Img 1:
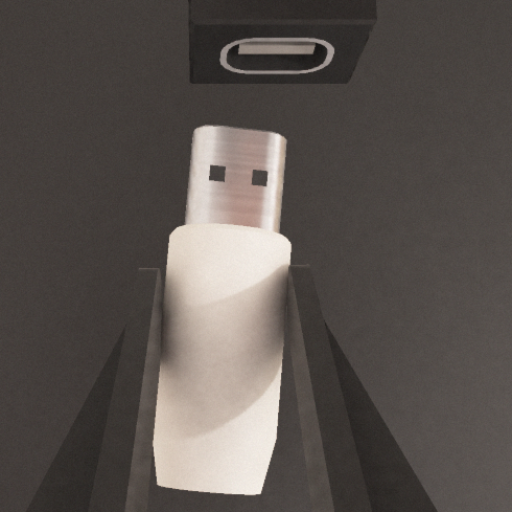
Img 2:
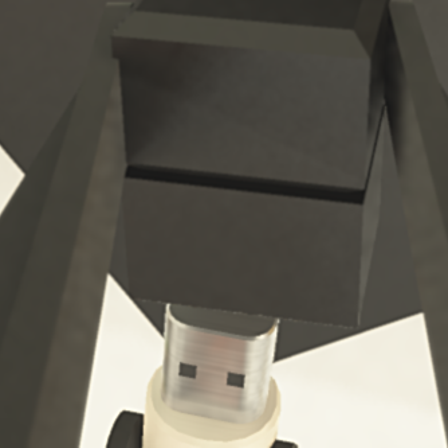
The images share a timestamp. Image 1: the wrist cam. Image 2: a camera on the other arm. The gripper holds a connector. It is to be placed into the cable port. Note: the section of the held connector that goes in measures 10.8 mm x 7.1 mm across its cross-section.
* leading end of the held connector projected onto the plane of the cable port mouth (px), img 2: [221, 235]
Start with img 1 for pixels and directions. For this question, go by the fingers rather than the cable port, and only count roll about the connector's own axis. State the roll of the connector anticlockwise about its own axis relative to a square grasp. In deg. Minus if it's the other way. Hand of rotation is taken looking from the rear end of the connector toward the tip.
-5
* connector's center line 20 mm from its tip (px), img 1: [224, 308]
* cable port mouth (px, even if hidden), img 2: [260, 258]
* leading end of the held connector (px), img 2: [223, 307]
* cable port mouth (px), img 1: [276, 56]
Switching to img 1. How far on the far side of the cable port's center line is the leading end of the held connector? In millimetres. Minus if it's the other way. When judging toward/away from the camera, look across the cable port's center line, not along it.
2
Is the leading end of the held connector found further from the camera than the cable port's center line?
yes
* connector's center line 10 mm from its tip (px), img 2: [215, 381]
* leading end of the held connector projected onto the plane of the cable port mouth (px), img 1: [237, 66]
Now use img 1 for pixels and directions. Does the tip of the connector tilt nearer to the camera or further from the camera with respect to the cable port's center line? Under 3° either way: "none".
none
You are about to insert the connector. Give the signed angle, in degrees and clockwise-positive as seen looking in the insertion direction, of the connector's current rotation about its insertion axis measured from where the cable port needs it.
+2°
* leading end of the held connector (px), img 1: [239, 137]
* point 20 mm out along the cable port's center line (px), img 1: [282, 227]
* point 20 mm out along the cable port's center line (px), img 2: [261, 422]
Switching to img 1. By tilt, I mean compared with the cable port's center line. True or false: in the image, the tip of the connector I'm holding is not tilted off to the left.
True
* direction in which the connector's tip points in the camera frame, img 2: [0.10, -0.86, -0.50]
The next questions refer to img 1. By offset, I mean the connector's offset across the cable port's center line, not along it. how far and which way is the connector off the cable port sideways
5 mm left
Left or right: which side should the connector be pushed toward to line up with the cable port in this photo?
right
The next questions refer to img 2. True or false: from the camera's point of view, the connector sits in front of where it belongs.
False
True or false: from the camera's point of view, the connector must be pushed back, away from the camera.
False
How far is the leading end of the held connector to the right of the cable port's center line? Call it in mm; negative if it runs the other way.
-4
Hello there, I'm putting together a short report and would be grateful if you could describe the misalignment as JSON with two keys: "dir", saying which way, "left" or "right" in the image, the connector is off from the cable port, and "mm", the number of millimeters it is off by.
{"dir": "left", "mm": 4}
